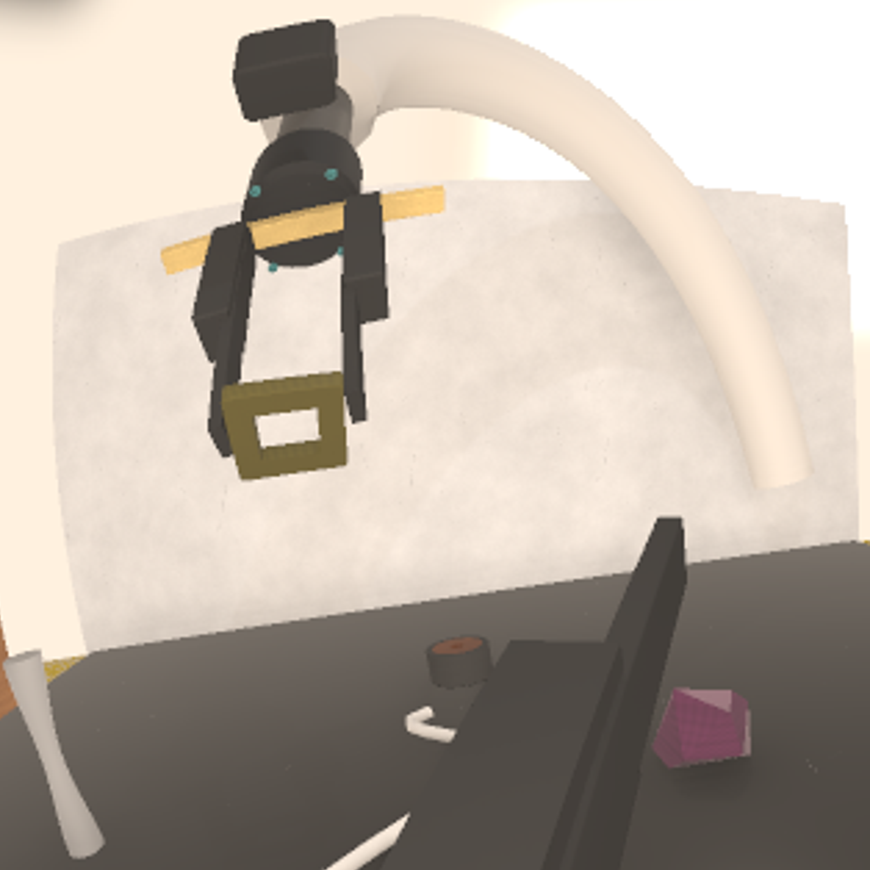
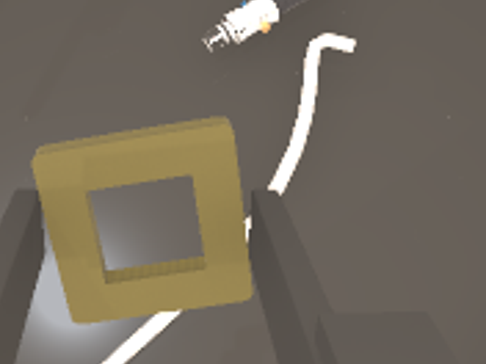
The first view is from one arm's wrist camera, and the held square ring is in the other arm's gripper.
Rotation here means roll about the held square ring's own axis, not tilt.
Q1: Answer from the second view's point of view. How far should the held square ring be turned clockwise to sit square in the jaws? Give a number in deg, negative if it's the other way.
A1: 9.7
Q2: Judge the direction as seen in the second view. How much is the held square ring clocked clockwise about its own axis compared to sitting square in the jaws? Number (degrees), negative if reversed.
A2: -9.7
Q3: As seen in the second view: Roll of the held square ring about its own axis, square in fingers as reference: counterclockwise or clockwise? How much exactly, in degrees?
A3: counterclockwise, 9.7 degrees
